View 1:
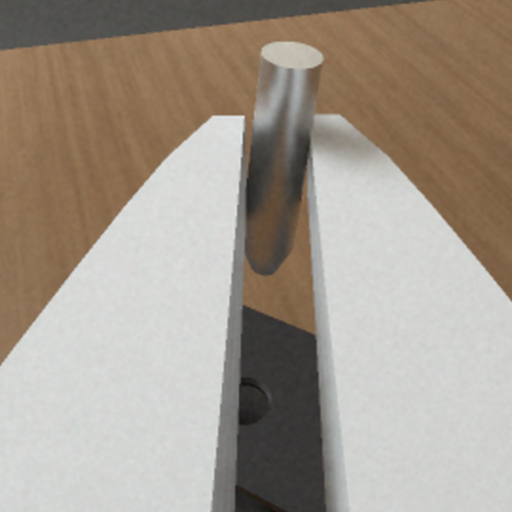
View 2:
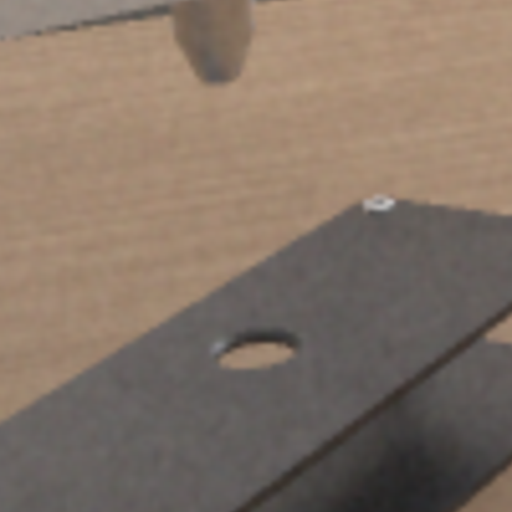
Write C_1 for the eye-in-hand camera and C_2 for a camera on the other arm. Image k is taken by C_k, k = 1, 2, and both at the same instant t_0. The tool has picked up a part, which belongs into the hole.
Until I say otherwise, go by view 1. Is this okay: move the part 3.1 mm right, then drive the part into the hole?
Not yet. That move goes the wrong way. Tilt the part's tail end 4° left, pivoting on its tip. Shift the part 3.1 mm left. Then guide it straight in.
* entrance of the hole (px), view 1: (244, 400)
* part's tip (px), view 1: (263, 265)
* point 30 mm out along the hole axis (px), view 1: (247, 302)
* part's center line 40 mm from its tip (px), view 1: (287, 88)
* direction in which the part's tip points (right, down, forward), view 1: [-0.09, 0.88, 0.46]
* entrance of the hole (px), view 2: (255, 348)
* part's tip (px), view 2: (219, 76)
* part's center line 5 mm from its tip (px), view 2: (215, 40)
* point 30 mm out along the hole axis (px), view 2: (230, 139)
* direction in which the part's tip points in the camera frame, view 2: [0.07, 0.92, 0.38]
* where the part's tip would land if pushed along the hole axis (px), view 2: (253, 358)
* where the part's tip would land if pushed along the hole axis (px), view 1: (258, 400)
